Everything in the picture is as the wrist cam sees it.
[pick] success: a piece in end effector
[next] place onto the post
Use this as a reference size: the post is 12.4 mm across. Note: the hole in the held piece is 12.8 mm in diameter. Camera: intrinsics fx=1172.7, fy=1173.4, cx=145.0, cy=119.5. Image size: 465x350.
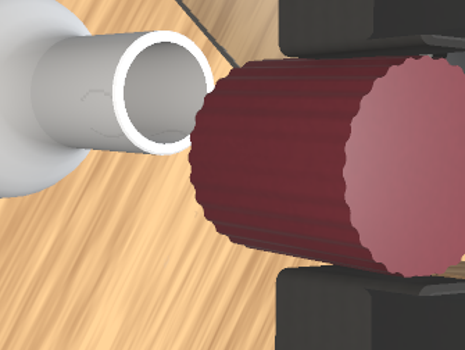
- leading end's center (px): (265, 154)
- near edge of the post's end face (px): (113, 89)

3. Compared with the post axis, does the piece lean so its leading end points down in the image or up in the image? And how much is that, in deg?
0°
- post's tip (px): (166, 92)
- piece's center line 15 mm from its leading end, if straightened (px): (382, 162)
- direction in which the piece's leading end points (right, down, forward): [-0.55, -0.03, 0.83]

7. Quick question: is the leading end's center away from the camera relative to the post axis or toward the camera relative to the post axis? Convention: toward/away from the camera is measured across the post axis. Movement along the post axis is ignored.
away

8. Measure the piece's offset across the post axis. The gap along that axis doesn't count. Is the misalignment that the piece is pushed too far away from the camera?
Yes
